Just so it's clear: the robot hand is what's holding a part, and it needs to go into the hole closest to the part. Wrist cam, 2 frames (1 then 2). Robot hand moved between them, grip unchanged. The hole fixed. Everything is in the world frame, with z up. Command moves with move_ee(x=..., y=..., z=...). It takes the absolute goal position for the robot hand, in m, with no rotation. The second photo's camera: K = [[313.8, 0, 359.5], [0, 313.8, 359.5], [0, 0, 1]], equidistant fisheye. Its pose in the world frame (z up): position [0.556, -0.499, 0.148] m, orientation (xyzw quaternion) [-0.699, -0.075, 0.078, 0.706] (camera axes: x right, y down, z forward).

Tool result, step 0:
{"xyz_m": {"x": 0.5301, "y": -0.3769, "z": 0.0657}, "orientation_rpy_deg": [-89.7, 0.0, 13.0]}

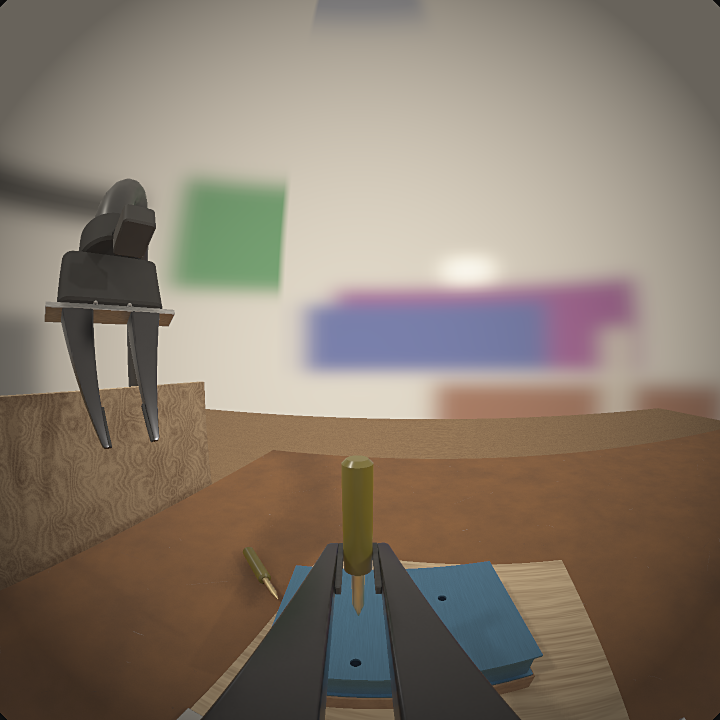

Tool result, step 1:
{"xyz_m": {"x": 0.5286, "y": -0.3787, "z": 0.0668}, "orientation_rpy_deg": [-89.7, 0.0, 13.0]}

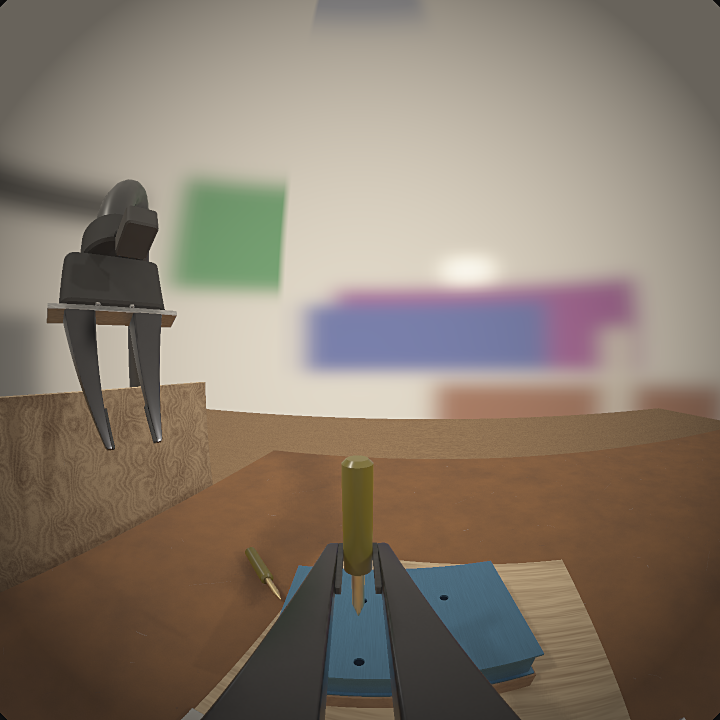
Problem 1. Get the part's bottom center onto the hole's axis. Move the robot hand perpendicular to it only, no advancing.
move_ee(x=0.5286, y=-0.3787, z=0.0668)
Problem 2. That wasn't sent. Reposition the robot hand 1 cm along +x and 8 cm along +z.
move_ee(x=0.5386, y=-0.3787, z=0.1468)
